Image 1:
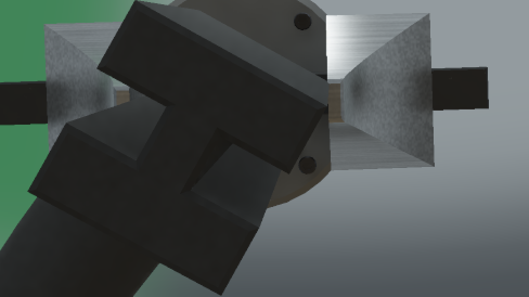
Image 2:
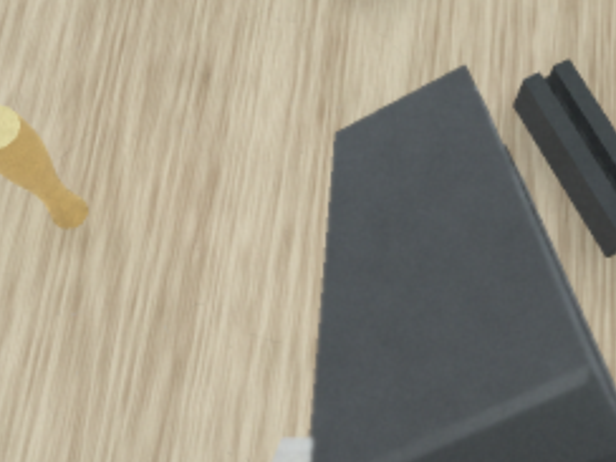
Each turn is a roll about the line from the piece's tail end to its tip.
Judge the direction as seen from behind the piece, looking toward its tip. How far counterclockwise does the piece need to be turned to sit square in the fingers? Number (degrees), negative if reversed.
-31
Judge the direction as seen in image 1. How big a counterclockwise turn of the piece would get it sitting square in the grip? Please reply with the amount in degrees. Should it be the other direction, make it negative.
+31
